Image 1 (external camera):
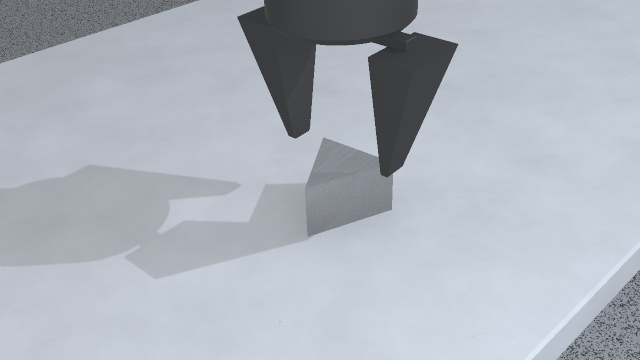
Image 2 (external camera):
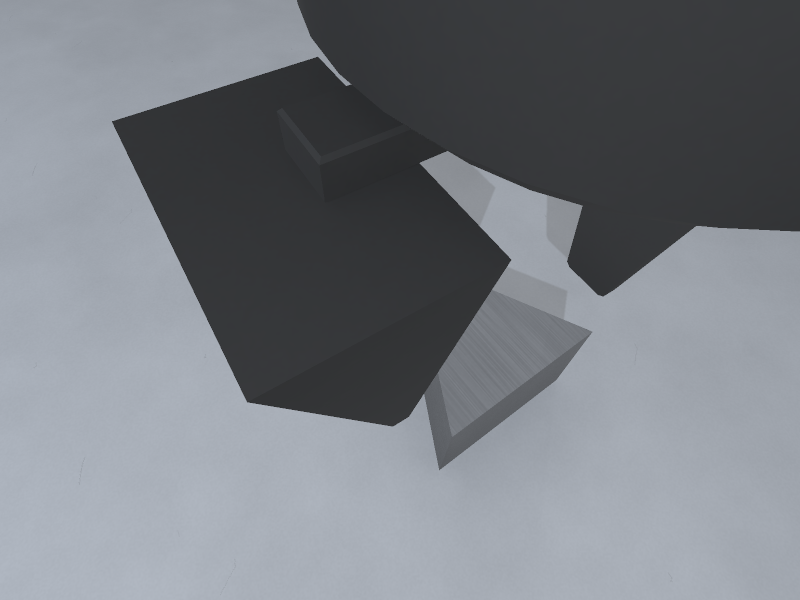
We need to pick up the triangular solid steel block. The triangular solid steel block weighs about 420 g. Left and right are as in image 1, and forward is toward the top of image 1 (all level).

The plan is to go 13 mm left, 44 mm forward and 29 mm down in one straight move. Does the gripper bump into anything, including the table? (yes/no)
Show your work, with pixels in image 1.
Path of the gripper's tip: [343, 152] to [323, 154]
Height above the table: 42 mm to 13 mm
After 13 mm, a finger hits the triangular solid steel block at [389, 163].
Answer: yes
